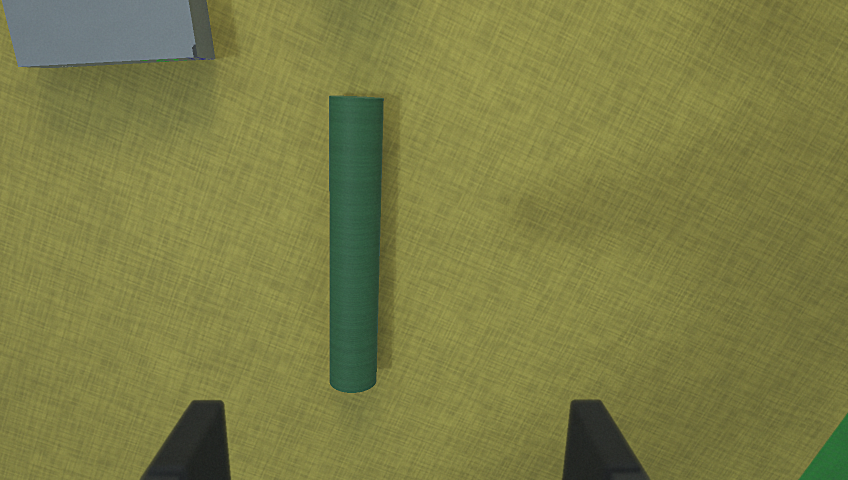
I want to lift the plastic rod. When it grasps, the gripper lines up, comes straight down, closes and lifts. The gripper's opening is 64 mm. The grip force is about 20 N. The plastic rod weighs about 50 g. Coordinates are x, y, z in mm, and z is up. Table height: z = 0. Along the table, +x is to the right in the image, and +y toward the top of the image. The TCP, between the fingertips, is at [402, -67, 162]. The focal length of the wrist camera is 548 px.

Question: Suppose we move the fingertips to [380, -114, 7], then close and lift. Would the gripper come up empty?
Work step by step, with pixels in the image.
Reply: Open fingertips: [291, 330] and [423, 331]
Their height above the table: 7 mm
Way in: clear.
The fingers overlap it by 16 mm from their tips.
Width at the pads: 22 mm
Once gripped, the pads press on it head-on.
Weight: about 50 g
Center of mass: [354, 249], 43 mm horizontally from the middle of where it's gripped
The pads can hold that.
Answer: No.

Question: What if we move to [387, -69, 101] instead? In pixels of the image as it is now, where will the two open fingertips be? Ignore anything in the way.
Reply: [240, 331] and [455, 332]
